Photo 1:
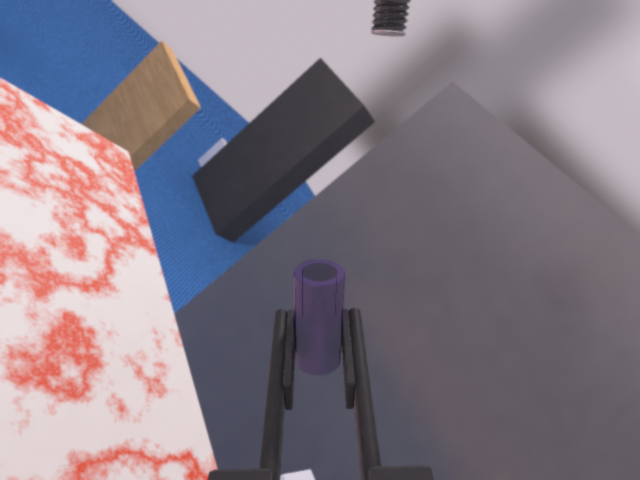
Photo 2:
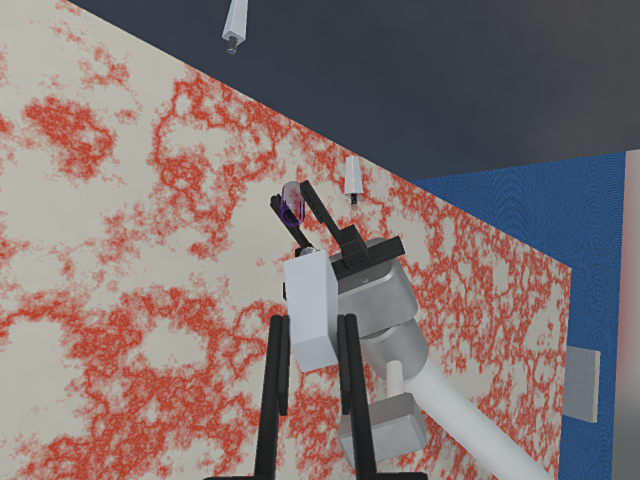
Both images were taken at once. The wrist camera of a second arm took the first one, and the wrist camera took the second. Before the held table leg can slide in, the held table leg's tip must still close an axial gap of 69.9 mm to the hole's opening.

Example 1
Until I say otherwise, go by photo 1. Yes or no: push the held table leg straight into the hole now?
No. Tilt the held table leg's rear end 3° to the left and 5° nearer to the camera, pivoting on its tip. Move the held table leg 16.8 mm to the left and 11.6 mm nearer to the camera. Then push it straight in.
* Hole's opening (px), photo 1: [319, 271]
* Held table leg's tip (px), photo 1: [388, 34]
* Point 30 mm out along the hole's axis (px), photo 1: [321, 184]
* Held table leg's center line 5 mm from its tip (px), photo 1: [390, 14]
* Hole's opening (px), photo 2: [292, 216]
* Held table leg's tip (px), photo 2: [310, 255]
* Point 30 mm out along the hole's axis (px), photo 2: [290, 240]
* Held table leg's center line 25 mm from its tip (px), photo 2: [311, 283]
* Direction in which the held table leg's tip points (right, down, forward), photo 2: [-0.04, -0.43, 0.90]
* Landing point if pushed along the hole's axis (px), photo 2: [309, 192]
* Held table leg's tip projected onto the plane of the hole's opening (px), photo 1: [370, 257]

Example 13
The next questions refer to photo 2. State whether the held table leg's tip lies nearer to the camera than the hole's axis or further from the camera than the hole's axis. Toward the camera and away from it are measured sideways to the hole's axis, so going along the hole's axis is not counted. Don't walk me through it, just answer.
Nearer

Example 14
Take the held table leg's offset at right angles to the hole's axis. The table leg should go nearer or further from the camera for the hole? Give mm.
Further, 17.4 mm.
